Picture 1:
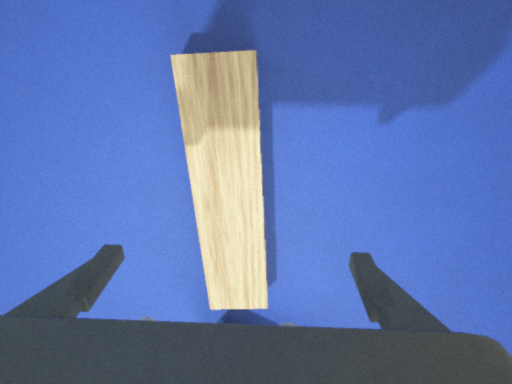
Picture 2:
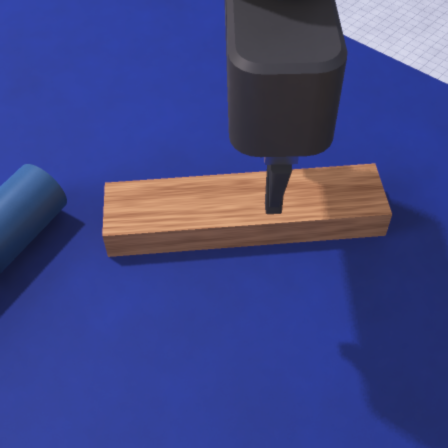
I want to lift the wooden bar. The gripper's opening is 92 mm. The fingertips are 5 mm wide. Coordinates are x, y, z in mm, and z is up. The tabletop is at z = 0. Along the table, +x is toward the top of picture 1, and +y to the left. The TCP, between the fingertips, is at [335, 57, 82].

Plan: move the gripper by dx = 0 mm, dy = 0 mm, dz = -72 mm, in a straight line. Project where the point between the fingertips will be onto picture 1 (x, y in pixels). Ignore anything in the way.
[246, 184]

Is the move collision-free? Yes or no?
Yes

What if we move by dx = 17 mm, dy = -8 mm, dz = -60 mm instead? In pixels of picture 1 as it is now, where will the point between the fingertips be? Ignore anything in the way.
[259, 166]

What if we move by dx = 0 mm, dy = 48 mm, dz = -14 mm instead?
[132, 234]
